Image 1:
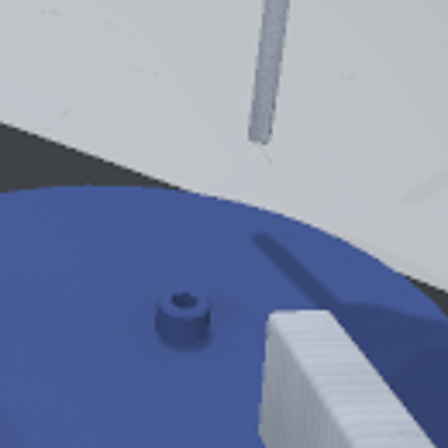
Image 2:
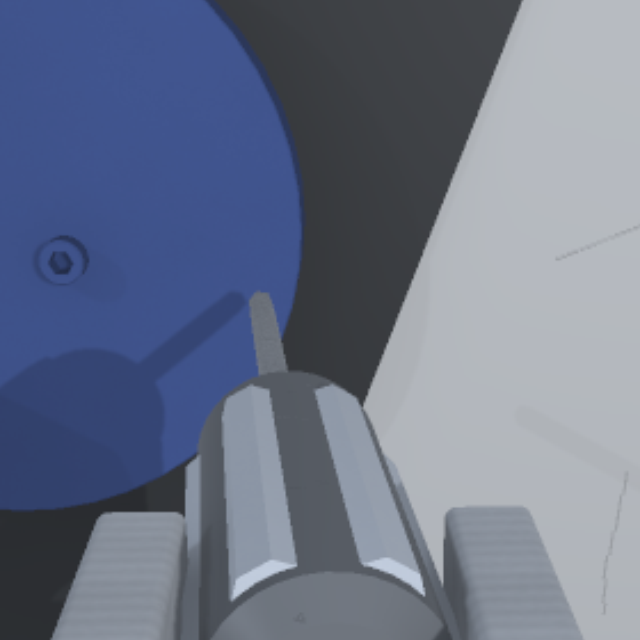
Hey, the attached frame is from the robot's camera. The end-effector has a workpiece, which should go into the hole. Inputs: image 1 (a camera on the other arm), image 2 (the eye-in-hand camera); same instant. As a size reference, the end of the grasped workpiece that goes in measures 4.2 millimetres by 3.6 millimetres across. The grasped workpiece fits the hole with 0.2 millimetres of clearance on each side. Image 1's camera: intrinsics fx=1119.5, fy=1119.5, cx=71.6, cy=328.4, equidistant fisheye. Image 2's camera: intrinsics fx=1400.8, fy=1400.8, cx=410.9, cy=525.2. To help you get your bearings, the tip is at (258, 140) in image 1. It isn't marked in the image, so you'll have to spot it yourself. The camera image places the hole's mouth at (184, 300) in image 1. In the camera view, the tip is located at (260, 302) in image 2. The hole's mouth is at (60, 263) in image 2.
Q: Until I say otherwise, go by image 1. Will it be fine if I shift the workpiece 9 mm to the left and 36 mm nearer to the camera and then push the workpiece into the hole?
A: Not yet. Swing the workpiece's tail end 6° nearer to the camera, pivoting on its tip. Twist it 8° anticlockwise, as seen from its tail end. Then make that move, and push it straight in.
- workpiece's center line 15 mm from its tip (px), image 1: (269, 57)
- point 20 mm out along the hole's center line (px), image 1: (195, 183)
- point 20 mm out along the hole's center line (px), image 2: (36, 285)
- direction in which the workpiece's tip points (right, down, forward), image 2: [-0.14, -0.37, 0.92]
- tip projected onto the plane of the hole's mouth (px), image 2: (264, 289)
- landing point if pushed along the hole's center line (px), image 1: (252, 195)
